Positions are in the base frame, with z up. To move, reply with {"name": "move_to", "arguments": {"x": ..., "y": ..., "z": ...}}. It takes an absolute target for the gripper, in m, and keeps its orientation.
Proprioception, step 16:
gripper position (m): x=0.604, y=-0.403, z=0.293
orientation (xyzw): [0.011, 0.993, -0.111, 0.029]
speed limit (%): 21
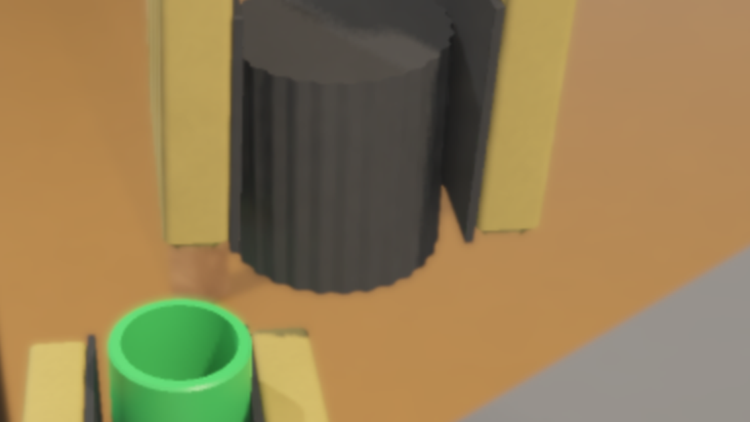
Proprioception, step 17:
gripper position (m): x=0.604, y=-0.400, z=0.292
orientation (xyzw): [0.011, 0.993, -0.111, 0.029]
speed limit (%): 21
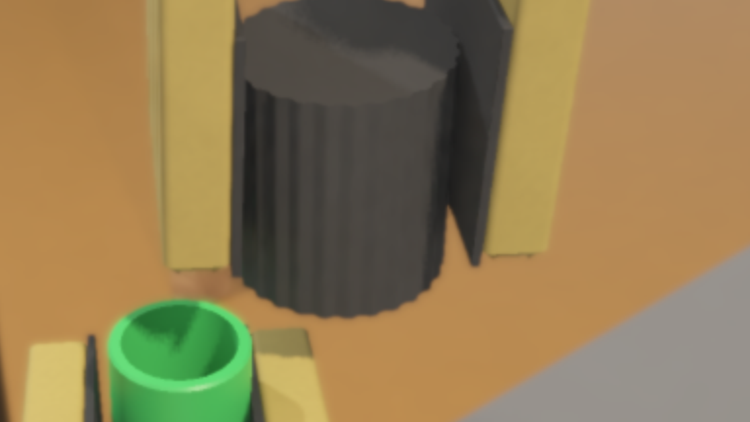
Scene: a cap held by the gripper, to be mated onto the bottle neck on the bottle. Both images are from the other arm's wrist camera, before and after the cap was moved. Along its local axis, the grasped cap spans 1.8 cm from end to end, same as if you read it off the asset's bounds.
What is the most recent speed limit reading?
21%

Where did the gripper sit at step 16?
x=0.604, y=-0.403, z=0.293

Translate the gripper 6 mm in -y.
{"name": "move_to", "arguments": {"x": 0.604, "y": -0.406, "z": 0.292}}
